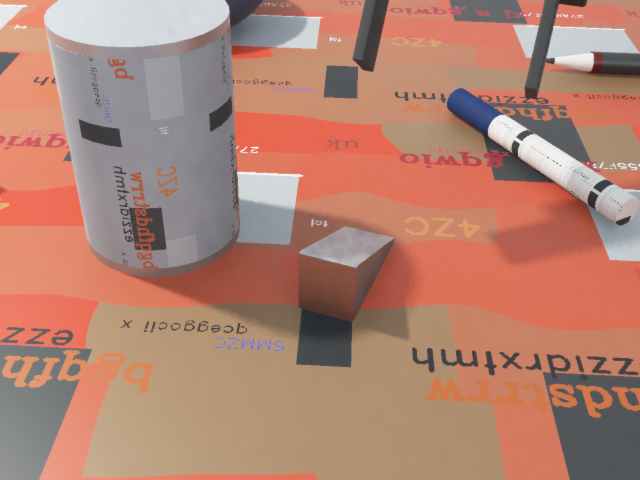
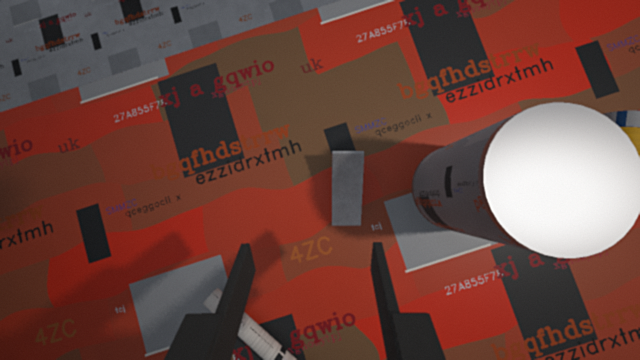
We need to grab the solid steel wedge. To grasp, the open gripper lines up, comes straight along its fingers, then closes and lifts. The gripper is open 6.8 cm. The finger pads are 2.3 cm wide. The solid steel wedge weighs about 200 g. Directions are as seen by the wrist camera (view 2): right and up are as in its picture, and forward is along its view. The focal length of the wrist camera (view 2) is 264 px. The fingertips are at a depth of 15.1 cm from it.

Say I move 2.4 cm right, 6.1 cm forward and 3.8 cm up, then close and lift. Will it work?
No

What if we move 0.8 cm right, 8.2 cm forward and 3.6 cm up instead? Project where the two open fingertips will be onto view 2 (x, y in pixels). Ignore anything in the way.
[285, 189] and [362, 188]

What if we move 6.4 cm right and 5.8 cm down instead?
[363, 358] and [483, 358]

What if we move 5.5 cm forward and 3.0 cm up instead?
[270, 198] and [357, 197]

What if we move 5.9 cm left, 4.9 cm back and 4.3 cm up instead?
[69, 183] and [242, 180]

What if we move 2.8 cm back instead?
[238, 274] and [383, 273]

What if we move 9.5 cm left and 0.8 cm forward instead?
[99, 253] and [209, 252]

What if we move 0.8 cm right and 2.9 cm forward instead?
[274, 245] and [374, 244]

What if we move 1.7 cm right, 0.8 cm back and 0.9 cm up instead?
[280, 245] and [406, 244]
